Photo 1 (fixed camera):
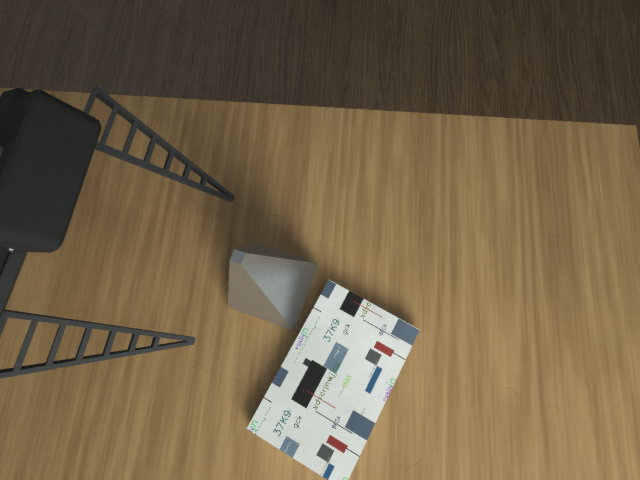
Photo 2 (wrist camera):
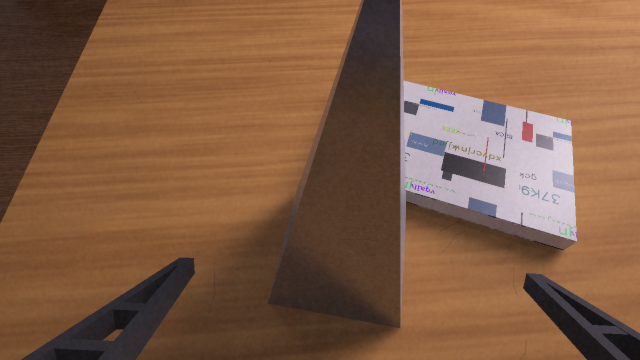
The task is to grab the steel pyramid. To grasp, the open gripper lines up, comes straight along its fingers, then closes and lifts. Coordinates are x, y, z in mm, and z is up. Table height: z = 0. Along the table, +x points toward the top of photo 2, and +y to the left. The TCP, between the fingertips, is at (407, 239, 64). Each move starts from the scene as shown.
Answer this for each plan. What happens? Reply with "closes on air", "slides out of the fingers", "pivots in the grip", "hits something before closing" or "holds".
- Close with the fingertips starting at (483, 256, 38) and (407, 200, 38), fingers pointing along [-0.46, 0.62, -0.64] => slides out of the fingers
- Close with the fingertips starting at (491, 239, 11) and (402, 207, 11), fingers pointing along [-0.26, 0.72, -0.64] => hits something before closing
